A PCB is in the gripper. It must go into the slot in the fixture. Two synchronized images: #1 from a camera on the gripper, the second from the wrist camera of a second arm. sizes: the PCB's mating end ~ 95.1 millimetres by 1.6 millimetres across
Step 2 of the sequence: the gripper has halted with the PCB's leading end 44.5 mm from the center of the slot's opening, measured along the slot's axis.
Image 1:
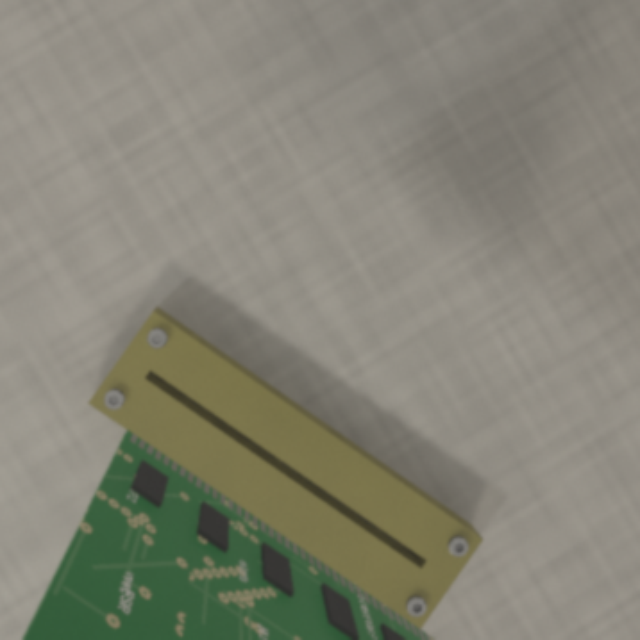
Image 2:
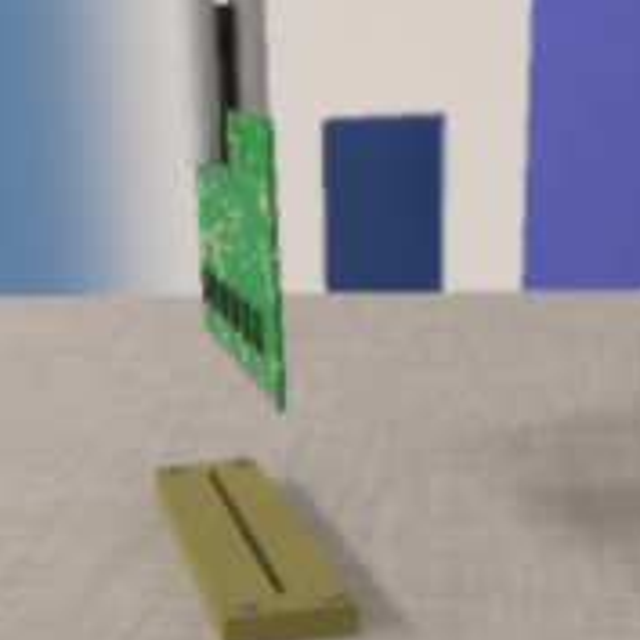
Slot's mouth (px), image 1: (287, 470)
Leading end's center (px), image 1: (313, 560)
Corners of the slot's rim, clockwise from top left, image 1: (153, 372), (423, 558), (418, 566), (147, 380)
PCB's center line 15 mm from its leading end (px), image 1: (324, 609)
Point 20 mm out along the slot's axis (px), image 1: (294, 504)
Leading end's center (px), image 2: (240, 365)
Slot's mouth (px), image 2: (241, 524)
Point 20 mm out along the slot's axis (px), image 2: (238, 454)
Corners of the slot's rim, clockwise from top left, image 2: (206, 472), (215, 471), (287, 591), (275, 592)
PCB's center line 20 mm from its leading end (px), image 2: (236, 288)
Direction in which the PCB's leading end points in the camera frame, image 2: [0.08, 0.94, 0.34]
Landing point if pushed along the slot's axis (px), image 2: (247, 525)
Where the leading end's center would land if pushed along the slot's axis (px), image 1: (292, 468)
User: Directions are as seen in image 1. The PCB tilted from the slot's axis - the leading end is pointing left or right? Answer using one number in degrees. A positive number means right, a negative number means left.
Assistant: 1
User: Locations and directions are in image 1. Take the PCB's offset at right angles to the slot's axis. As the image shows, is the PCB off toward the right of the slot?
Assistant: Yes
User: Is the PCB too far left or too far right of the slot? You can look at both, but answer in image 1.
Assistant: right
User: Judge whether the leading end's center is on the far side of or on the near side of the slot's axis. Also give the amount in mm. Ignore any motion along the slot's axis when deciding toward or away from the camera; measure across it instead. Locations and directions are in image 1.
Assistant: 0.2 mm to the near side
